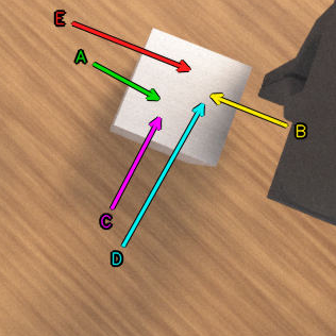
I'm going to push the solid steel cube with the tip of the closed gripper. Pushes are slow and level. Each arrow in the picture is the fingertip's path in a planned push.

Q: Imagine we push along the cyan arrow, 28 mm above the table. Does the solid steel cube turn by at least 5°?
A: Yes
